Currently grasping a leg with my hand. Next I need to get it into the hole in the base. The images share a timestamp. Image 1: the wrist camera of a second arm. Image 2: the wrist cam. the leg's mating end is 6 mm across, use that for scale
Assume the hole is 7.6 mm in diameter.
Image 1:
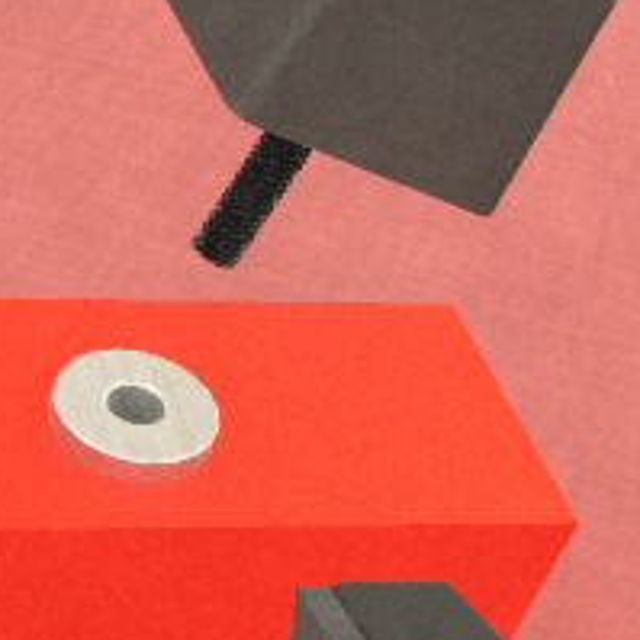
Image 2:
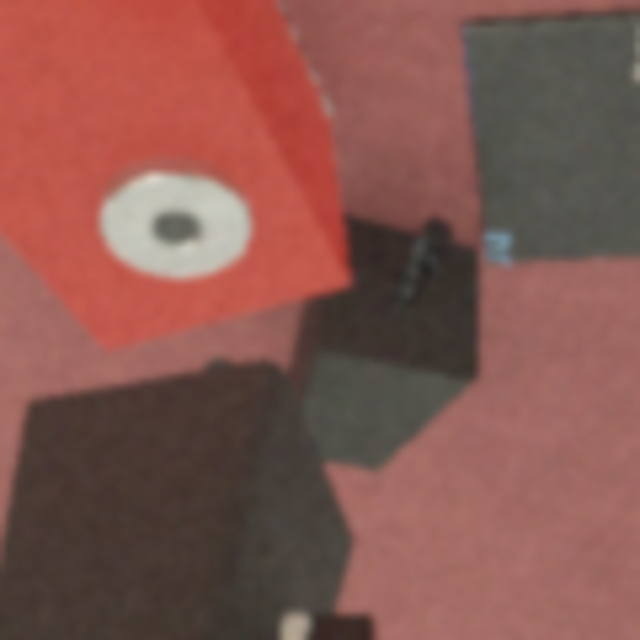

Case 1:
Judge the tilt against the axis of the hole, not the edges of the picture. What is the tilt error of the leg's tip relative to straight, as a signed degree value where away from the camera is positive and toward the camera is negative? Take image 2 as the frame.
+16°

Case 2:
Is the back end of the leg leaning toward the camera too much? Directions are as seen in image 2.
Yes

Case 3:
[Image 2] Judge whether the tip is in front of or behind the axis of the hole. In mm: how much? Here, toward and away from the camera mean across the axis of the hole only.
3 mm in front

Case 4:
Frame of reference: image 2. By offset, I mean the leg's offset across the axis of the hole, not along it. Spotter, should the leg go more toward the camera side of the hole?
No

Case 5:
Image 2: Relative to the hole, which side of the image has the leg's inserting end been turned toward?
Right
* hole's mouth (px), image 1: [136, 402]
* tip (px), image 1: [212, 254]
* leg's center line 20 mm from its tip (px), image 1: [311, 105]
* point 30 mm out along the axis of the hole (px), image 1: [194, 209]
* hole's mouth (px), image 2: [177, 230]
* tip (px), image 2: [223, 374]
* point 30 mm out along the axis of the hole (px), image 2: [186, 400]
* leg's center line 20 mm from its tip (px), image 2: [200, 473]
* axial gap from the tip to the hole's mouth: 28 mm
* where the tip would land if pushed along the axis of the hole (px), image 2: [212, 214]
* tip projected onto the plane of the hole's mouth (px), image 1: [155, 434]

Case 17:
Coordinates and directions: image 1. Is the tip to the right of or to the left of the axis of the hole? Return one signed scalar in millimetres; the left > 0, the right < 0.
-3

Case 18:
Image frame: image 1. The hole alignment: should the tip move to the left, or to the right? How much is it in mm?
3 mm left
